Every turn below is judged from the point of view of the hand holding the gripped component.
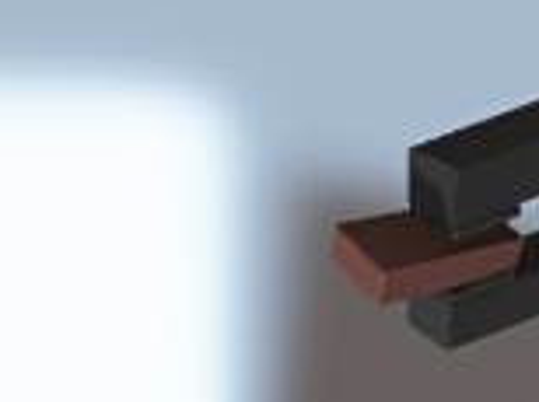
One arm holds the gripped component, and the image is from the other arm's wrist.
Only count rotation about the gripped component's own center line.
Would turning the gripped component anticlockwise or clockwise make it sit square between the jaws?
Clockwise
